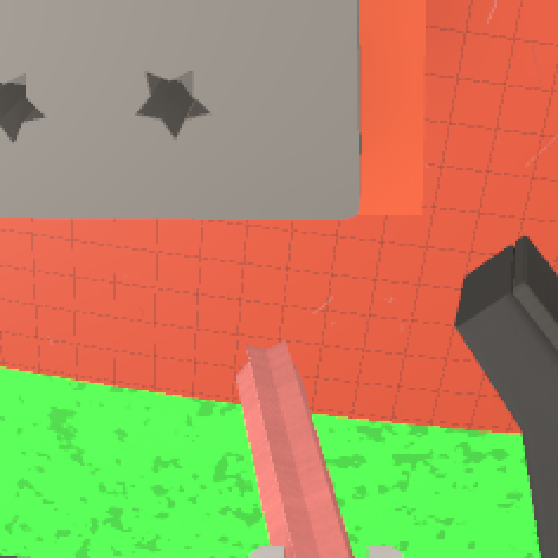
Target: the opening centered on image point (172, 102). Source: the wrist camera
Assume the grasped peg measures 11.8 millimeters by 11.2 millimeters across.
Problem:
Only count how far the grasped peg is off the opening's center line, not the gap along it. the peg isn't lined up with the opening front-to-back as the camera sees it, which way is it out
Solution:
back, away from the camera
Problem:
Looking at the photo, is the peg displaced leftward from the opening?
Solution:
No
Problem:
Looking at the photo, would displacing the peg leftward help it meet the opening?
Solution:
Yes
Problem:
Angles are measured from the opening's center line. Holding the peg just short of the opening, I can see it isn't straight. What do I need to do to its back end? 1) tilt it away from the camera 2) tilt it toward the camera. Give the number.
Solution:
1
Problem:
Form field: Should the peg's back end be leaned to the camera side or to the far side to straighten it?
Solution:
The back end should be leaned 5° to the far side.
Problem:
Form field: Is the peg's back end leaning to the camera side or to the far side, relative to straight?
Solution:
The back end leans 5° to the camera side.
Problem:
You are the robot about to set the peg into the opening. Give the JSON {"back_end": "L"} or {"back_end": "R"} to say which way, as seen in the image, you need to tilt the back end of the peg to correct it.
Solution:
{"back_end": "L"}
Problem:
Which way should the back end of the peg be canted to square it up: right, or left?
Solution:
It should be canted left.
